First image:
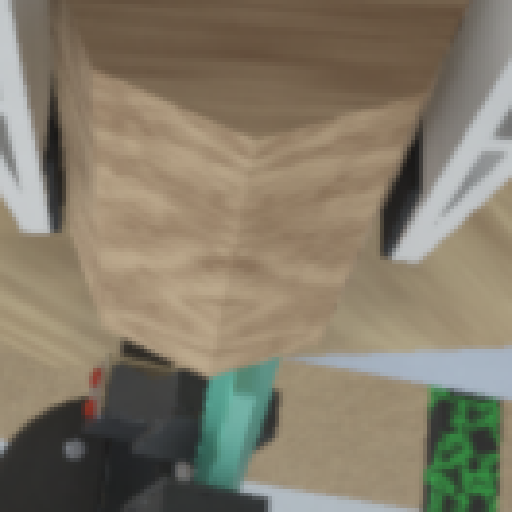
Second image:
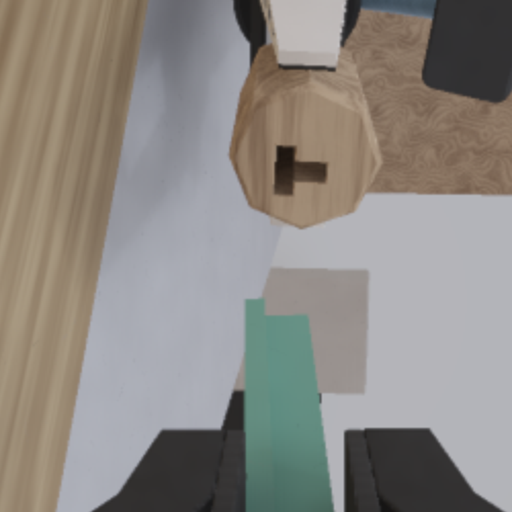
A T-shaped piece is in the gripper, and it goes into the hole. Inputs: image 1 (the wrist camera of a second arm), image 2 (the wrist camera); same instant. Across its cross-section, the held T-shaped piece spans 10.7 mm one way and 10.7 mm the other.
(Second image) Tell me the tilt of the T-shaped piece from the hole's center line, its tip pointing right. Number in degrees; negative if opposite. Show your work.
Tip at [276, 322]
30 mm back along its center line: [284, 431]
If it were straight, that would be at [273, 430]
The difference has a component of 10.5 px right
At about 7.06 px/mm, that's 10.5 / 7.06 = 1.5 mm
Its back end leans asin(1.5 / 30) = 3° that way, so its tip points left
Answer: -3

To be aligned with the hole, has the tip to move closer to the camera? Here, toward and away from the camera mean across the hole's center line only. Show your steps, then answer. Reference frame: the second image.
The second image: tip at [276, 322], hole at [300, 172]
The first image: tip at [247, 364], hole at [238, 236]
Let g be the gap along the axis, d the offset away from the second image's camera, and s the offset to the right in the second image
s ≈ -4.7 mm
In the second image it looks 25.5 mm out along the axis: 0.35 g + 0.94 d + 0.03 s = 25.5
In the first image it looks 20.3 mm out along the axis: 0.44 g - 0.07 d + 0.9 s = 20.3
Solving: g = 56.7 mm, d = 6.2 mm
Answer: Yes

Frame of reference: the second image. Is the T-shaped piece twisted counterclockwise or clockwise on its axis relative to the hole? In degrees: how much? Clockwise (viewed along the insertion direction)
4° counterclockwise

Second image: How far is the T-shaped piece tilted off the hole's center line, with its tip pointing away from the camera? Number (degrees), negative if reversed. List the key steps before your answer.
Tip at [276, 322]
30 mm back along its center line: [284, 431]
If it were straight, that would be at [273, 430]
The difference has a component of 1.2 px farther from the camera
At about 5.65 px/mm, that's 1.2 / 5.65 = 0.2 mm
Its back end leans asin(0.2 / 30) = 0° that way
Answer: 0
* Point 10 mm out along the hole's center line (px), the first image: [231, 270]
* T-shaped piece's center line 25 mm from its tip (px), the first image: [235, 416]
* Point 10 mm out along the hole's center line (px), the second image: [301, 188]
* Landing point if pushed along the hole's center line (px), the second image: [280, 196]
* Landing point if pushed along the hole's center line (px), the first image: [291, 208]
